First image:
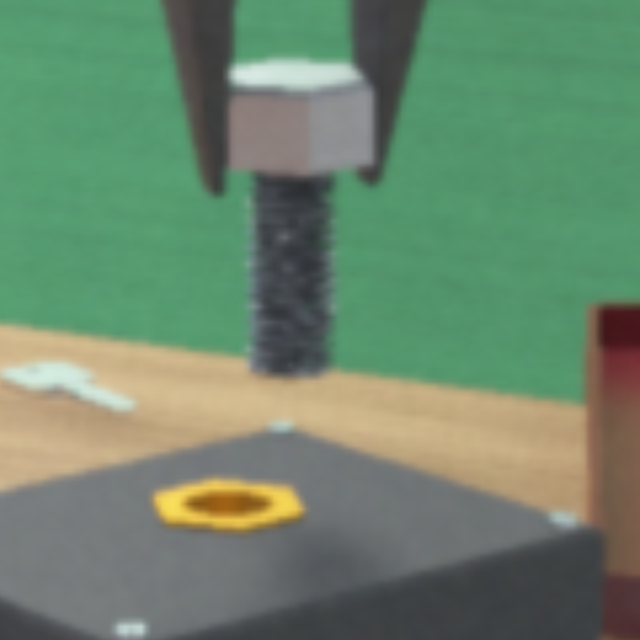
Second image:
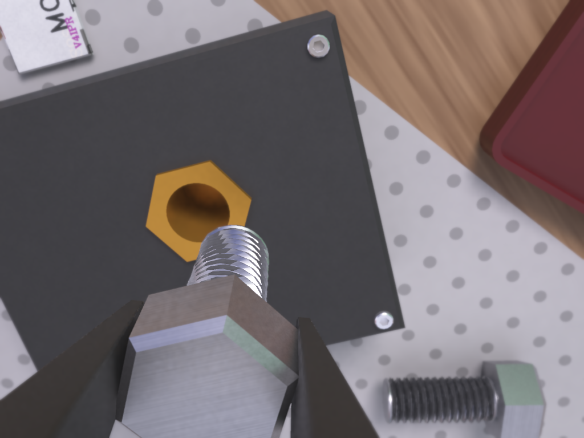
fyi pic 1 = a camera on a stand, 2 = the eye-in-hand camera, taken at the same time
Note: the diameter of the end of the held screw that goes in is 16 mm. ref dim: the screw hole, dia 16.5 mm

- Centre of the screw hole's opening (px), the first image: (227, 503)
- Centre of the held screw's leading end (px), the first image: (290, 369)
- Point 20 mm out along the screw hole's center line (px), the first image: (228, 393)
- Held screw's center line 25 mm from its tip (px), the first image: (292, 227)
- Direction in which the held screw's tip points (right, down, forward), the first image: [0.00, 0.89, 0.45]
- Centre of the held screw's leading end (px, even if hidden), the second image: (234, 255)
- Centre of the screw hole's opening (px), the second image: (198, 213)
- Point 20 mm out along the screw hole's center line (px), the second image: (185, 244)
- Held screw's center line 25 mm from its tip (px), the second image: (222, 312)
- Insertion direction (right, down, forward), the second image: [0.00, -0.37, 0.93]
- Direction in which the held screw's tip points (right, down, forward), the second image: [0.00, -0.37, 0.93]
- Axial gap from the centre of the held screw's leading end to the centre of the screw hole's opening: 23.3 mm
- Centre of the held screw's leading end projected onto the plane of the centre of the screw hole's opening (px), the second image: (242, 218)
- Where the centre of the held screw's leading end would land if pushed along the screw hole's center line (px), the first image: (289, 497)
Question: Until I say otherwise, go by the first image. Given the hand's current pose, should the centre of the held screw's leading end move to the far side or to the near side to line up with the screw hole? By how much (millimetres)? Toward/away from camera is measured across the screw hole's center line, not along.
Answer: 3.7 mm to the near side
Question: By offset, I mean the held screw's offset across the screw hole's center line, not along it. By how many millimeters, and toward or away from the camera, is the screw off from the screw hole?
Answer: 3.7 mm away from the camera.
